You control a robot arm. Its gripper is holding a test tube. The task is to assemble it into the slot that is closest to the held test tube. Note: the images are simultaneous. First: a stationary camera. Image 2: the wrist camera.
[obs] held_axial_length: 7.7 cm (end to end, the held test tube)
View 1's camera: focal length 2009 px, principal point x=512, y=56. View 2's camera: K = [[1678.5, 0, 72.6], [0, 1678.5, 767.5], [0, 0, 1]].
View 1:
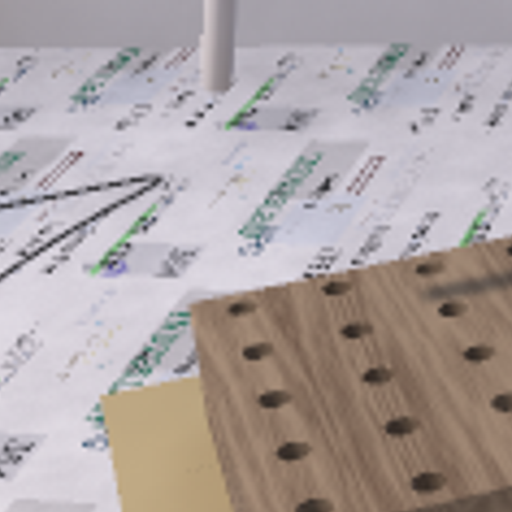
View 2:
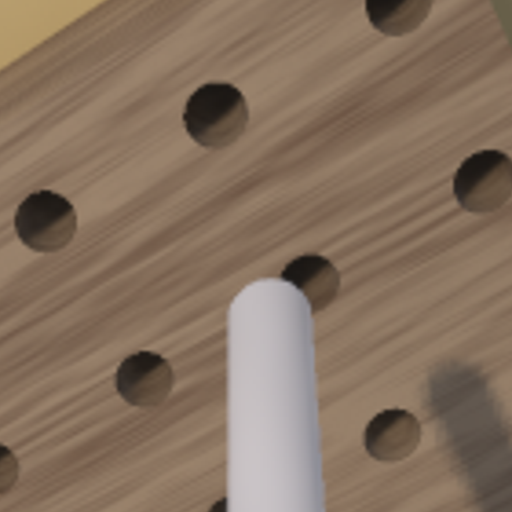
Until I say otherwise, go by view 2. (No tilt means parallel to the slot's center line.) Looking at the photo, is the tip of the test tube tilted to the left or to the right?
To the right.

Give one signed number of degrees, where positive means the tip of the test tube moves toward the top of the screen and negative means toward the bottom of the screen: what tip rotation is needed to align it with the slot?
-13

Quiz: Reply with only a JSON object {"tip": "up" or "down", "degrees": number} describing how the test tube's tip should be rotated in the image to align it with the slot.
{"tip": "down", "degrees": 13}
